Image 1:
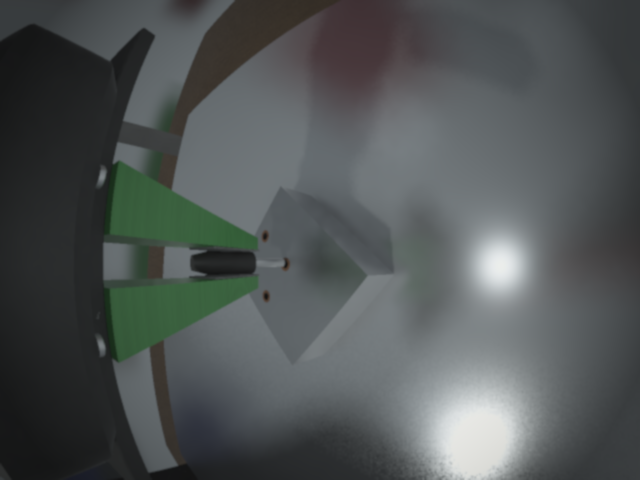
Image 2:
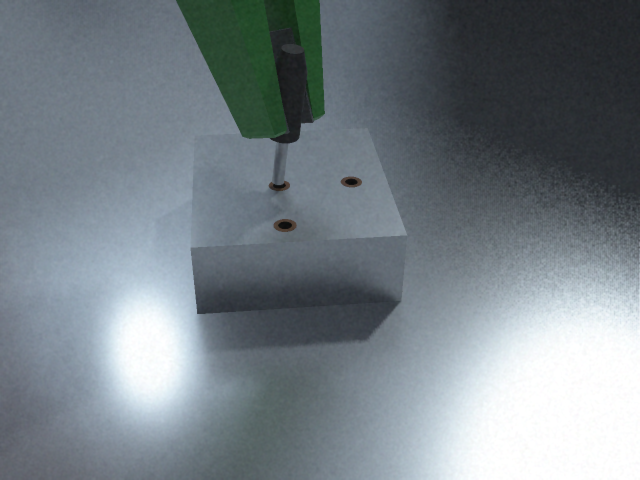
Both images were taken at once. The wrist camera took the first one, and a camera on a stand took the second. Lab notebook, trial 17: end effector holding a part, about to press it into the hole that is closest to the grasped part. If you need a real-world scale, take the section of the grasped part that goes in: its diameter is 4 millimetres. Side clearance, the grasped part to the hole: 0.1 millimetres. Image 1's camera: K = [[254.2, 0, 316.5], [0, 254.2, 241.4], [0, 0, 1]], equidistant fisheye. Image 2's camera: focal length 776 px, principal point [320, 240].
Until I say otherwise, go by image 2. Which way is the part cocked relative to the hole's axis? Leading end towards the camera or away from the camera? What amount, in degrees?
away, 3.2°
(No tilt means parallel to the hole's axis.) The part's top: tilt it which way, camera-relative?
Away from the camera.
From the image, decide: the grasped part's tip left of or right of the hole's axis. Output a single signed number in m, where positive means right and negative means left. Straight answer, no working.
-0.0005
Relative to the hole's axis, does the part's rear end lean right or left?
right
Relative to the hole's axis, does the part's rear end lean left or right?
right
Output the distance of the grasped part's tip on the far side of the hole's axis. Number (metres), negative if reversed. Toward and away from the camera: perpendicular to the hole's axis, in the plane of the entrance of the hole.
-0.0007
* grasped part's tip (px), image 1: [283, 262]
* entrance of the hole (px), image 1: [285, 264]
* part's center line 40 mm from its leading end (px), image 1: [206, 262]
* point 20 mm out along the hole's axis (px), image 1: [252, 263]
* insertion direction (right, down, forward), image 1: [0.66, 0.09, 0.75]
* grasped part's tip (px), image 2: [277, 183]
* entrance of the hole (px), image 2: [279, 185]
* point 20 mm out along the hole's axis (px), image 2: [278, 130]
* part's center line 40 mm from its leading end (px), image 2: [290, 69]
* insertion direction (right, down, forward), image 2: [-0.01, 0.82, 0.57]
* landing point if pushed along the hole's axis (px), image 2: [277, 186]
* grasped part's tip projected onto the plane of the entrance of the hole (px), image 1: [285, 262]
